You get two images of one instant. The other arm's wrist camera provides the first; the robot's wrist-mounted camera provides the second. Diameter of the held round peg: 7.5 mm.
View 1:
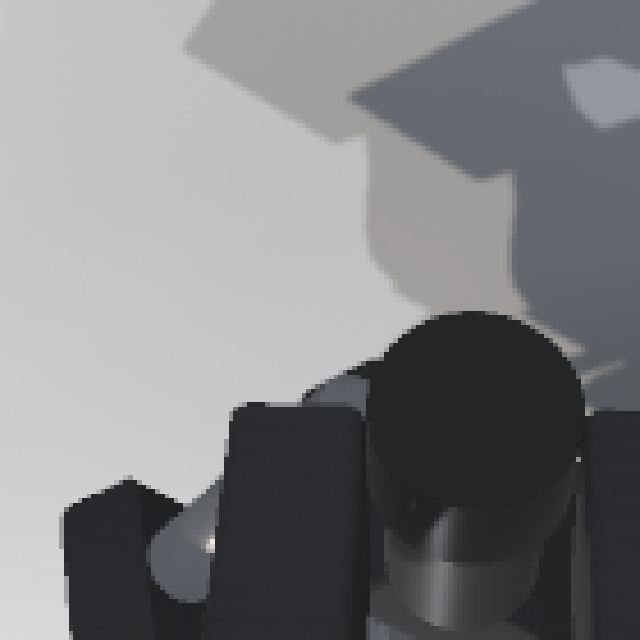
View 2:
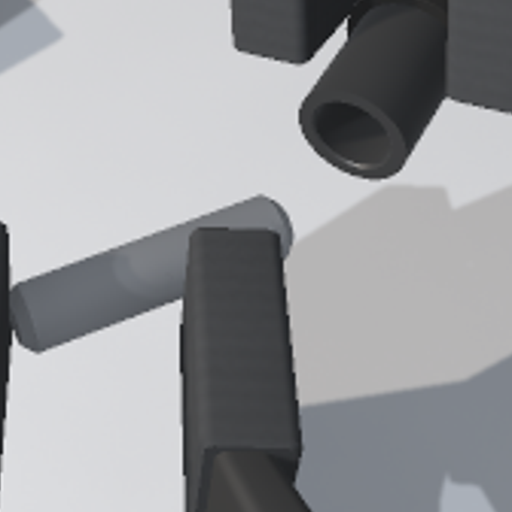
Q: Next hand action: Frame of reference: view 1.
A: Swing the held round peg's rear end 33 degrees to the right and 8 degrees away from the viewer, pivoting on its tip. Shift the held round peg 8.2 mm to the right and 13.7 mm toward the viewer. Then guide it straight in.
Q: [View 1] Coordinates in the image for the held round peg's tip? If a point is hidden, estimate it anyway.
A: (366, 406)
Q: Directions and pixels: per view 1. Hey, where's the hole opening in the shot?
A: (461, 555)
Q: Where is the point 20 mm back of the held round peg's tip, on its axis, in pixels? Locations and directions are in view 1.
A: (243, 513)
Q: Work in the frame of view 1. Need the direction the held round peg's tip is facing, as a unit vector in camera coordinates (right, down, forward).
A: [0.56, -0.60, -0.57]
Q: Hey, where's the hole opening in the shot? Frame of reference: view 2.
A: (351, 135)
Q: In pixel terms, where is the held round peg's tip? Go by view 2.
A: (282, 222)
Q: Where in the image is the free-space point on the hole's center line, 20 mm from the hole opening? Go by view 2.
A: (260, 272)
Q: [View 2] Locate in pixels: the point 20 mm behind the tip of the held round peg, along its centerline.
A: (117, 284)
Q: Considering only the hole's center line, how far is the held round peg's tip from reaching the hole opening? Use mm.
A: 2.8 mm
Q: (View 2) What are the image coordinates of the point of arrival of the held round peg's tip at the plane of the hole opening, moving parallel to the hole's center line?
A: (294, 206)
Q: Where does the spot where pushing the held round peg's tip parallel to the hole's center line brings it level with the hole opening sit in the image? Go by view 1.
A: (366, 390)
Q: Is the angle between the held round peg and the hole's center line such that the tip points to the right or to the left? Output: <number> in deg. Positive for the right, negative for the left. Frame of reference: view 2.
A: 32
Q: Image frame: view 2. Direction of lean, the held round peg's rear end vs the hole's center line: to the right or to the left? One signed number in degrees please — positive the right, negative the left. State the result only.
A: -32
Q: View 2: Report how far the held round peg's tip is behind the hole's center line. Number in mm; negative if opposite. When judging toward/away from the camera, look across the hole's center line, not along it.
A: 16.0
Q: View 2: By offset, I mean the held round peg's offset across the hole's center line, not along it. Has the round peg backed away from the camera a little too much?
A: Yes
